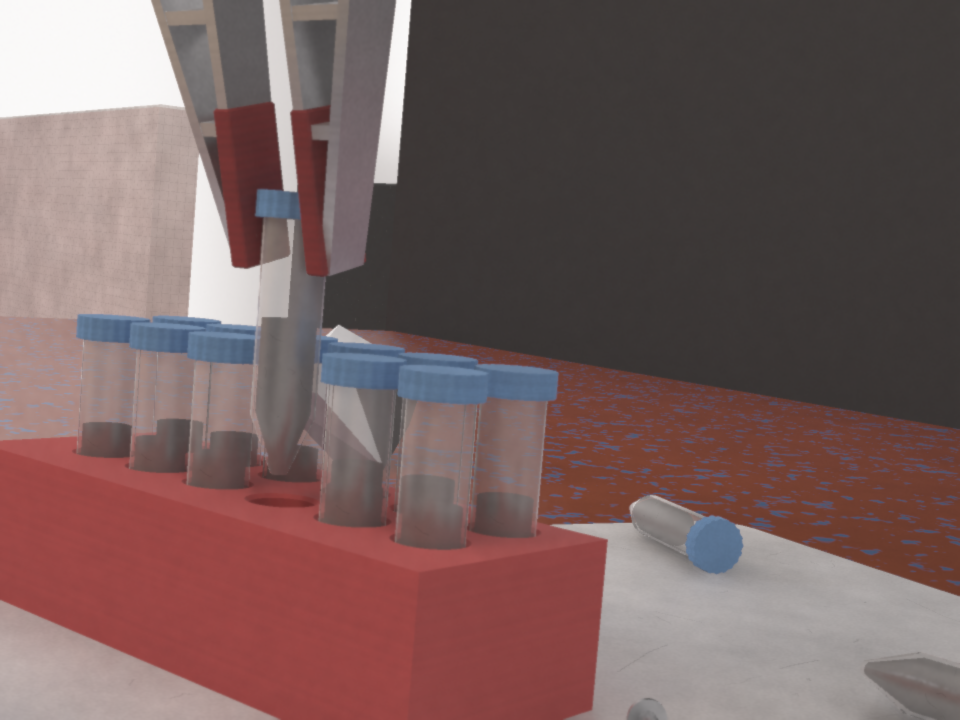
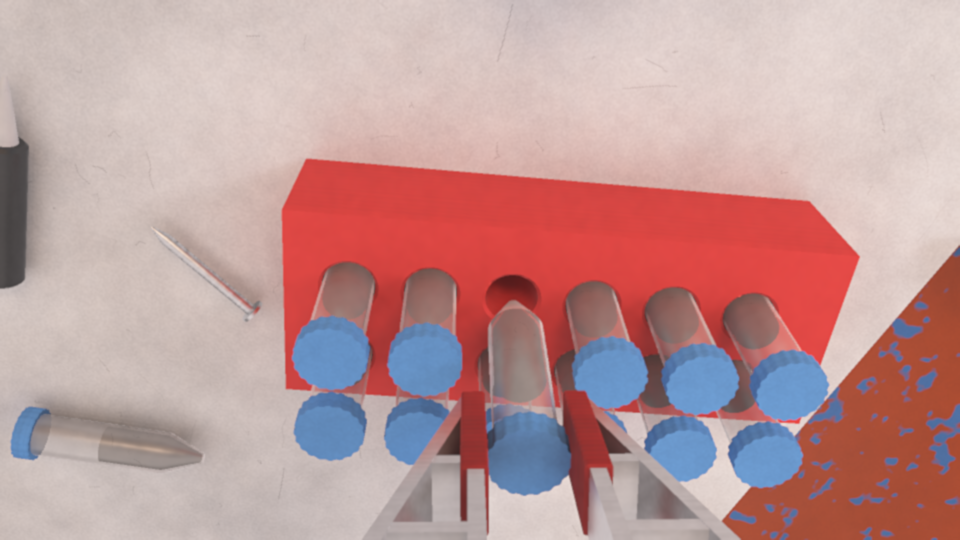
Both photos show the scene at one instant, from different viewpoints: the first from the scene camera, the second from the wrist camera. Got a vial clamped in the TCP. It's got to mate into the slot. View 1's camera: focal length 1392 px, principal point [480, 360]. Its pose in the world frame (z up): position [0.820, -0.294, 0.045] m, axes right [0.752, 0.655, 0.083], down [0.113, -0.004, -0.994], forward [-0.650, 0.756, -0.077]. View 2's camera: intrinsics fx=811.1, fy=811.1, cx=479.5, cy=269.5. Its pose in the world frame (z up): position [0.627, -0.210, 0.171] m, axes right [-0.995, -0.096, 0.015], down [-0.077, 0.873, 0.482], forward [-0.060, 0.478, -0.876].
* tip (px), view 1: [278, 473]
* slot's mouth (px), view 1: [282, 500]
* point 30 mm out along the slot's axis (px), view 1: [292, 355]
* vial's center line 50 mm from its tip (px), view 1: [296, 229]
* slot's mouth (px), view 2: [511, 299]
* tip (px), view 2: [513, 305]
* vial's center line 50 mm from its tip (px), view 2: [526, 437]
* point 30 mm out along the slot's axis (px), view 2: [518, 367]
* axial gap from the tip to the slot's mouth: 5.7 mm
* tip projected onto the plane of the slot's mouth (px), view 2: [511, 294]
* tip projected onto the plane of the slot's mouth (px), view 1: [276, 500]

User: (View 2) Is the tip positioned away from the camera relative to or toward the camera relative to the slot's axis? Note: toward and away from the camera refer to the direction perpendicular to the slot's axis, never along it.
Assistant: toward
